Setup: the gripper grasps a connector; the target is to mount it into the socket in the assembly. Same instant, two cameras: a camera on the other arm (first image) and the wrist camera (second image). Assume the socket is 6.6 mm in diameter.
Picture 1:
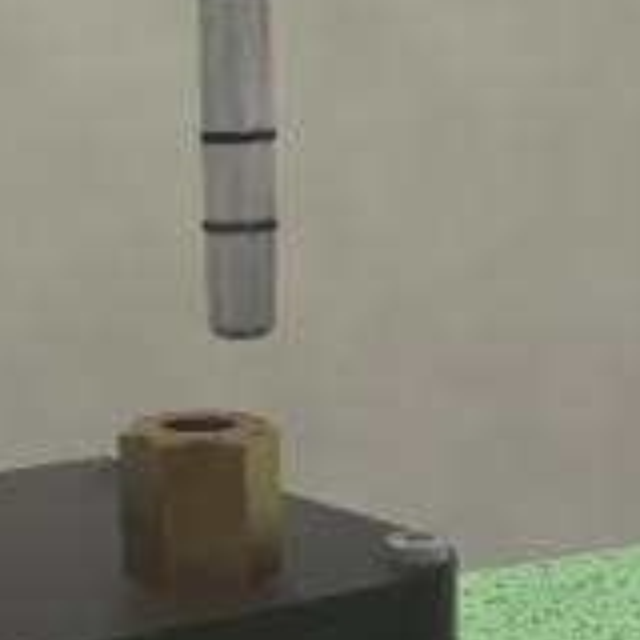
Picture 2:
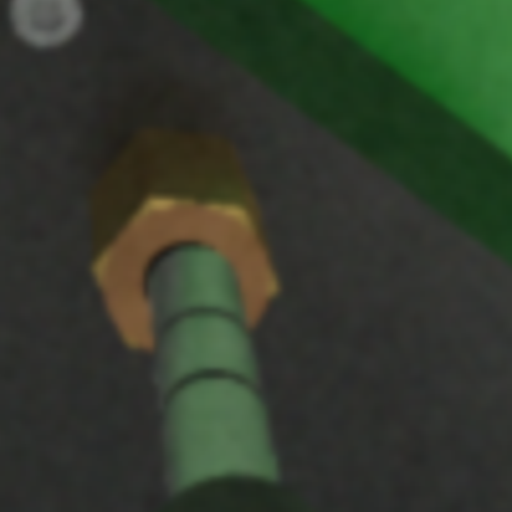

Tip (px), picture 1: [242, 334]
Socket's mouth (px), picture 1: [198, 425]
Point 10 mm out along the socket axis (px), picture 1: [195, 310]
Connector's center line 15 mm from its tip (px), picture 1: [238, 158]
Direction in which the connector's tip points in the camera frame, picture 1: [0.04, 0.99, 0.14]
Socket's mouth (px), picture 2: [186, 281]
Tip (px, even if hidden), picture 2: [193, 282]
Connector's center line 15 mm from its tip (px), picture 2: [211, 402]
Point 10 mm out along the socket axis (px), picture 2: [197, 352]
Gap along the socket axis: 7.9 mm
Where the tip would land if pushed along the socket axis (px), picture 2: [185, 229]
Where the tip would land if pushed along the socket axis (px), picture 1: [245, 426]
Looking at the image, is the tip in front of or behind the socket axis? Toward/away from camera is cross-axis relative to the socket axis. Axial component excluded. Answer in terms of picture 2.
In front
